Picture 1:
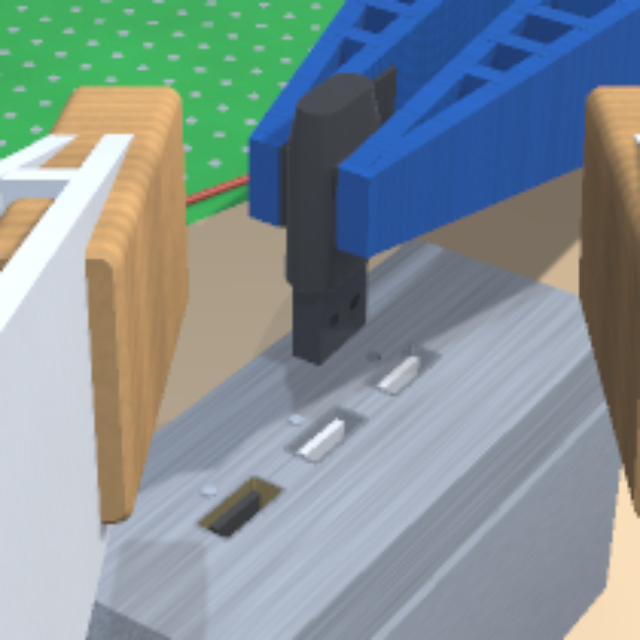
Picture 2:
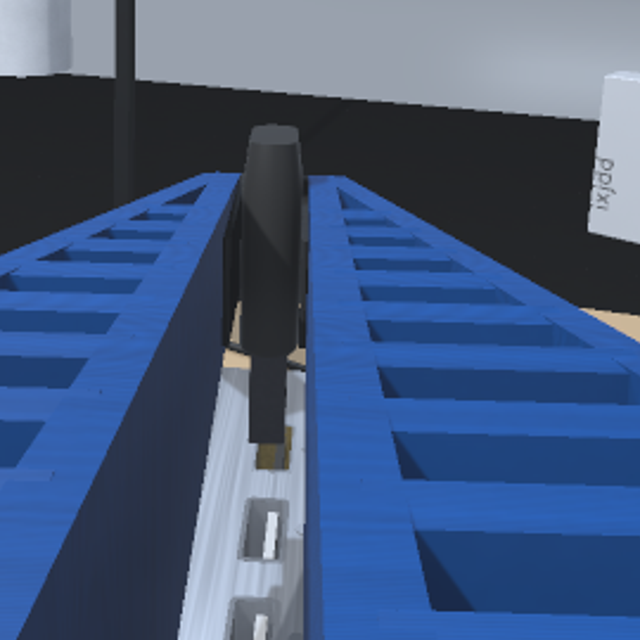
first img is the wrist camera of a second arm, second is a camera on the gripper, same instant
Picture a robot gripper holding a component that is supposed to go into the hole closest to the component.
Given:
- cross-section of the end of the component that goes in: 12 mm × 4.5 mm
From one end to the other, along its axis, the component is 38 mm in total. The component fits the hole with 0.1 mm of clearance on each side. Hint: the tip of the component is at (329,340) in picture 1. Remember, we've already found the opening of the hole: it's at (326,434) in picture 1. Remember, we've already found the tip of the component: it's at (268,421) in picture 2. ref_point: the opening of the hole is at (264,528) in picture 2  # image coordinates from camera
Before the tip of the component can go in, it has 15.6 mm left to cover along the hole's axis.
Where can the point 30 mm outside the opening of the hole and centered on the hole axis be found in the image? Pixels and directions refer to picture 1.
(331,248)
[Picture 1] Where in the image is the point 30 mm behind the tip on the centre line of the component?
(333,147)
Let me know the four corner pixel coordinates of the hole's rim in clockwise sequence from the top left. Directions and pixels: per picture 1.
(287,449), (337,407), (364,419), (315,461)
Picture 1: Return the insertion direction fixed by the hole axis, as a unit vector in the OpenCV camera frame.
[-0.04, 0.87, 0.49]
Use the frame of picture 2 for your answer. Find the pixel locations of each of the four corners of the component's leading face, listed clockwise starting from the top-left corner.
(253,399), (286,400), (284,445), (248,444)
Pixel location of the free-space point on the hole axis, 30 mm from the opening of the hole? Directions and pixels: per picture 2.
(272,317)
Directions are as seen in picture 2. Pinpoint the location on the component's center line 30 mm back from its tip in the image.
(273,196)
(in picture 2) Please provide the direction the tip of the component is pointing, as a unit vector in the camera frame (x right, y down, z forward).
[-0.02, 0.98, 0.18]
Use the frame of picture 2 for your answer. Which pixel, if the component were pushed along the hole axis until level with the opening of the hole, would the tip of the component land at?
(264,528)
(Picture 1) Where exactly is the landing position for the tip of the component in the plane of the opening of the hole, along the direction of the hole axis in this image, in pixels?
(326,434)
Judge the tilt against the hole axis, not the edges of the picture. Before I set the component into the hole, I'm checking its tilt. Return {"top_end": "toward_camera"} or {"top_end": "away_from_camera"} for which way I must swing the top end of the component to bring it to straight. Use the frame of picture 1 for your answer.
{"top_end": "away_from_camera"}
